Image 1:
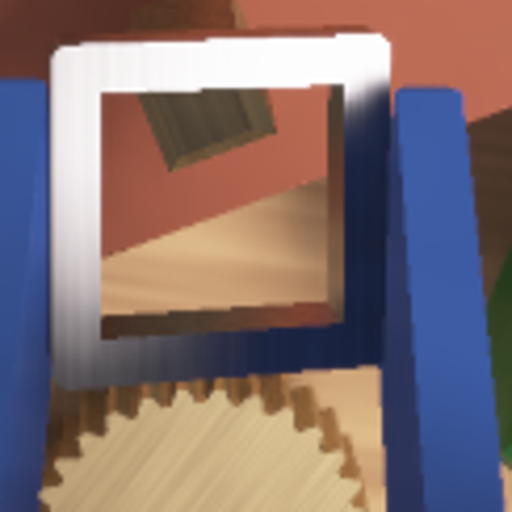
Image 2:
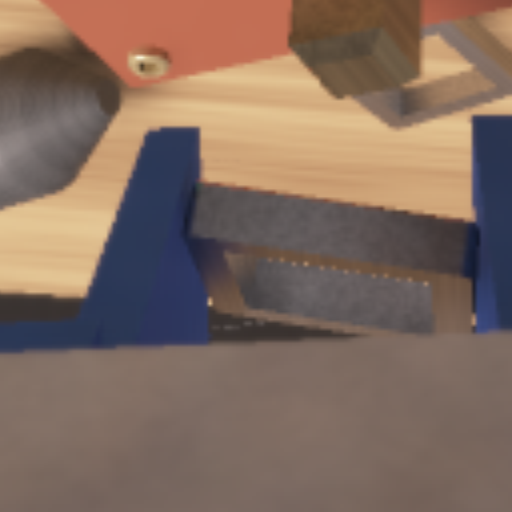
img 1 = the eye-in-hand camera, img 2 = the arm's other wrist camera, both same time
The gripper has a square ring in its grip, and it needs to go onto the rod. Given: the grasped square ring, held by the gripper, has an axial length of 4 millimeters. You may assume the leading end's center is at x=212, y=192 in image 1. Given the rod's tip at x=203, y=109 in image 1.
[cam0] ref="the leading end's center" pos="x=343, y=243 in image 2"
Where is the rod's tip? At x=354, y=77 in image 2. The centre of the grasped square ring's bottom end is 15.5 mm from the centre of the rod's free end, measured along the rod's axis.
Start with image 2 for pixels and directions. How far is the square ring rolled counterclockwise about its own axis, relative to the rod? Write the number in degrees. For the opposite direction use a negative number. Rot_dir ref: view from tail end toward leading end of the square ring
-22
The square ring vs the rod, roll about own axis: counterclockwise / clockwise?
Clockwise
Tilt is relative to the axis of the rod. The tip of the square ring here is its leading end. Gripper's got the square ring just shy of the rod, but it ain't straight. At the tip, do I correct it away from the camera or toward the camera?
Away
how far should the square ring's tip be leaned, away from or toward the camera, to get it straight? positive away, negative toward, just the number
+9°
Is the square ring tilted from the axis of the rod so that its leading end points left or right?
Right
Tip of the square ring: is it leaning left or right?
Right.
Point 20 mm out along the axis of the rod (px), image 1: x=212, y=219
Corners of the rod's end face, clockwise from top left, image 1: x=153, y=89, x=225, y=61, x=252, y=129, x=181, y=156
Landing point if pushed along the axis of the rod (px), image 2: x=352, y=77
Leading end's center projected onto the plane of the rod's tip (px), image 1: x=206, y=110
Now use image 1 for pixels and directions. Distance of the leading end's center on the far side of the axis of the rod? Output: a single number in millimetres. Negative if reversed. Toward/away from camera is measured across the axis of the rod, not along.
0.1
